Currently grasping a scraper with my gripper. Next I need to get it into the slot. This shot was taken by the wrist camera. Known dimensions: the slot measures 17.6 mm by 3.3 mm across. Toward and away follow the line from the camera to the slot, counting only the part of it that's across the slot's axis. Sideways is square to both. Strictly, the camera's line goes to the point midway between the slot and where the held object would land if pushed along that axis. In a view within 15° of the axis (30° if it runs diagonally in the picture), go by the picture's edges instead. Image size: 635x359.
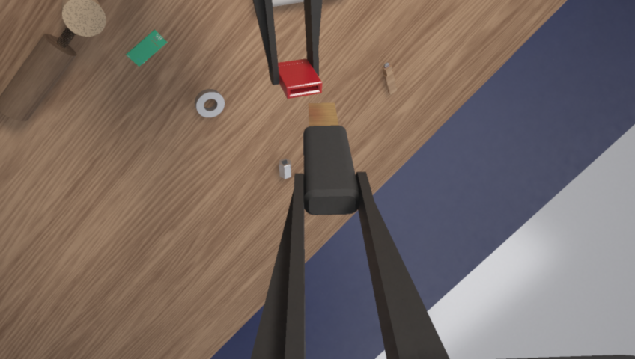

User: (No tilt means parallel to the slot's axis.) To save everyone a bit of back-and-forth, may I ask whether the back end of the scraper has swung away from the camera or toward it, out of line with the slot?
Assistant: Toward

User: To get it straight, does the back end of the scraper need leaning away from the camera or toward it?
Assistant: Away from the camera

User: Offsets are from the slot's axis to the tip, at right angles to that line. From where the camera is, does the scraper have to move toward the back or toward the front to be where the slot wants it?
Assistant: front

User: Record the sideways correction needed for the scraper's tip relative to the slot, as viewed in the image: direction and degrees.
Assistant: Left, 10°

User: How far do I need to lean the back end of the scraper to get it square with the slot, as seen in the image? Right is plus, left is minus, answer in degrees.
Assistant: 10°

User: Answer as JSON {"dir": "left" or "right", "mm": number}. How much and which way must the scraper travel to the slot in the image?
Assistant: {"dir": "left", "mm": 5}
